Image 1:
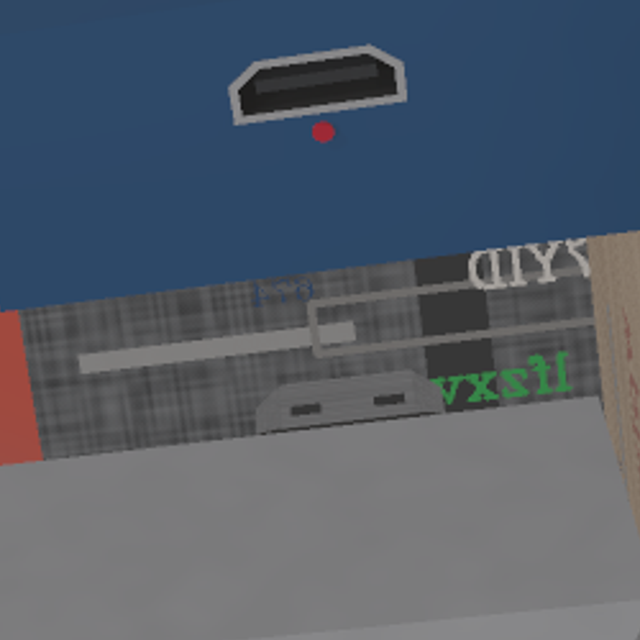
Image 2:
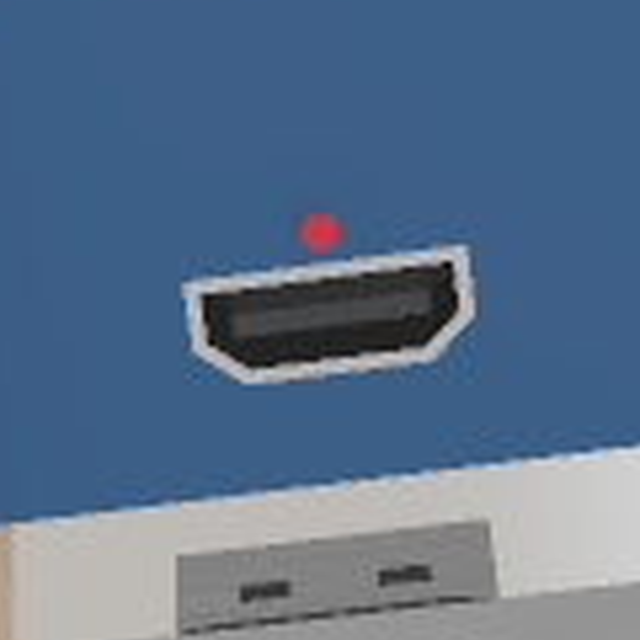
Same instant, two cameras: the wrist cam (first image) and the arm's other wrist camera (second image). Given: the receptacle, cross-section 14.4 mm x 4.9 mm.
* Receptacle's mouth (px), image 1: (316, 83)
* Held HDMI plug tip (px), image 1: (348, 401)
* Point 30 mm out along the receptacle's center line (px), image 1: (335, 281)
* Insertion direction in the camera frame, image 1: [0.06, -0.62, 0.78]
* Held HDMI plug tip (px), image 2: (337, 577)
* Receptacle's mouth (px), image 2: (331, 318)
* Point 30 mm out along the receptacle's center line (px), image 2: (337, 495)
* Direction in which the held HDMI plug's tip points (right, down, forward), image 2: [0.09, -0.48, 0.88]
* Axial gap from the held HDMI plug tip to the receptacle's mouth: 43.8 mm
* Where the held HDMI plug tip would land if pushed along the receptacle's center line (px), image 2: (328, 301)
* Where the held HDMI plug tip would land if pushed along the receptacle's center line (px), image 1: (318, 92)
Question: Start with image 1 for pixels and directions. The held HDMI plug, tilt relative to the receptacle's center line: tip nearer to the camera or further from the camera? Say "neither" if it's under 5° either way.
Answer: Further
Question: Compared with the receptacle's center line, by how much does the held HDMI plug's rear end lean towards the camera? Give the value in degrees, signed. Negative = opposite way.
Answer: +10
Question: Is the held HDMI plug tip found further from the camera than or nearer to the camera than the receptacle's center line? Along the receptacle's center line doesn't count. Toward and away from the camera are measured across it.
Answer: Further
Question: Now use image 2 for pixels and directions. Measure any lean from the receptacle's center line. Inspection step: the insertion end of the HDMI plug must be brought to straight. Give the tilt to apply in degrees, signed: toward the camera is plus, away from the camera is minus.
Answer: -10°
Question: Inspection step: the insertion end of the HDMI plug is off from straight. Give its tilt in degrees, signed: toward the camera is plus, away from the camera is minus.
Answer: 10°
